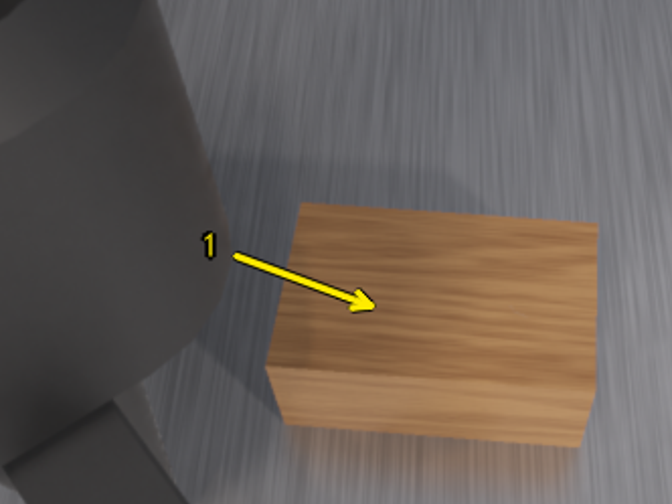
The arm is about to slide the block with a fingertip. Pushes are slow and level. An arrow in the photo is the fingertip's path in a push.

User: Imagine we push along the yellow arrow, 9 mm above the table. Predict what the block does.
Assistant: It slides along with almost no turn.
